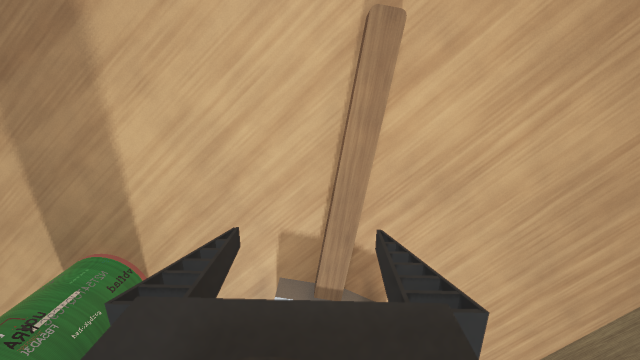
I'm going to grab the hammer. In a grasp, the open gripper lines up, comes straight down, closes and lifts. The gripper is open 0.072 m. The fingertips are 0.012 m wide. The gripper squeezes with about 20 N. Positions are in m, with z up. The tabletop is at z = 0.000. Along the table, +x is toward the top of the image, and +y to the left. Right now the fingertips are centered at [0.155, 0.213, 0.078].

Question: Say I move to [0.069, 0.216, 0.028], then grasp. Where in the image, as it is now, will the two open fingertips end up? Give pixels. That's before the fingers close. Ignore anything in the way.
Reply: [263, 304] and [355, 306]

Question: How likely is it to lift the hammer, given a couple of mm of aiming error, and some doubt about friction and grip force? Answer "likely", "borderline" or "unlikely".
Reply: unlikely
